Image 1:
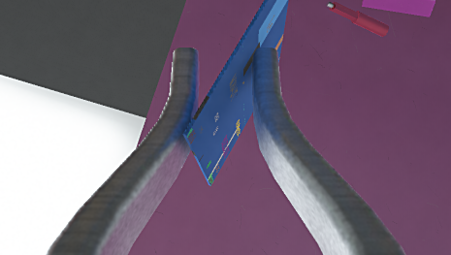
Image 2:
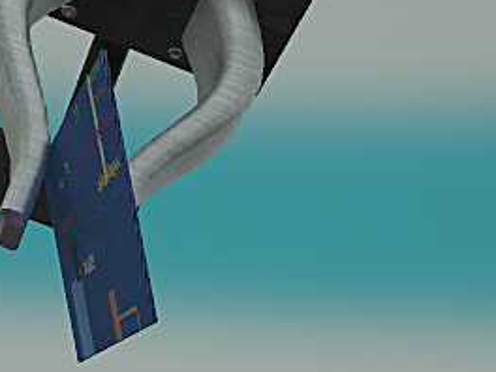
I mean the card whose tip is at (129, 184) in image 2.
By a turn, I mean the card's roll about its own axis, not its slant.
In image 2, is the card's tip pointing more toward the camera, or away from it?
Toward
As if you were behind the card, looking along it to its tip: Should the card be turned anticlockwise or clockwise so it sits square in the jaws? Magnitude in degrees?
Anticlockwise, 30°
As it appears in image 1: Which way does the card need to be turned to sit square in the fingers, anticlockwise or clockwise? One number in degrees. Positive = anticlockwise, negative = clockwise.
+30
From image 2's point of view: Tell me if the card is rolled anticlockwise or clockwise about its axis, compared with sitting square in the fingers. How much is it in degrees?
Anticlockwise, 30°
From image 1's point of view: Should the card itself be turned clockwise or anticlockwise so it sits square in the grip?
Anticlockwise
